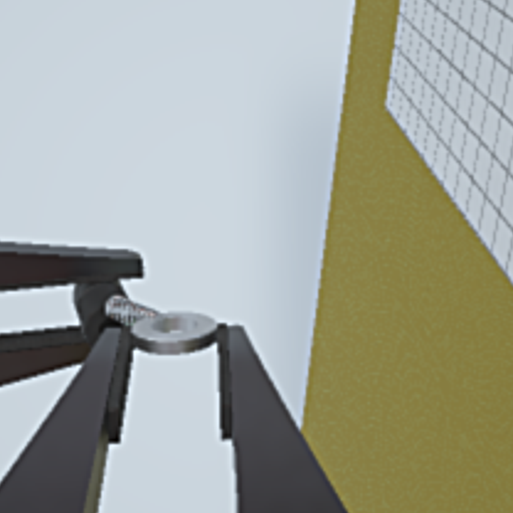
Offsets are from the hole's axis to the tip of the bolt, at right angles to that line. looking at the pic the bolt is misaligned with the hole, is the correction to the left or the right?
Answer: to the left
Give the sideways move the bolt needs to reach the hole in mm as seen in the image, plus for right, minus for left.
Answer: -2.5 mm
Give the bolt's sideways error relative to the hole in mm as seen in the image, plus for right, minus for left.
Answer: +2.5 mm
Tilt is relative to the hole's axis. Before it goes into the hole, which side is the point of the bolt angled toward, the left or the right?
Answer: It's angled toward the left.
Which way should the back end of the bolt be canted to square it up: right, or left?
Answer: It should be canted left.
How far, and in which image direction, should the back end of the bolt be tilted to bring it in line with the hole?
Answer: 22° to the left
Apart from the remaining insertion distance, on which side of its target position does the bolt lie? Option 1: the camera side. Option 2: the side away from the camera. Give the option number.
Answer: 1
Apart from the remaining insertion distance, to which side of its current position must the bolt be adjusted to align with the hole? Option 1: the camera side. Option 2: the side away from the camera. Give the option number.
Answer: 2
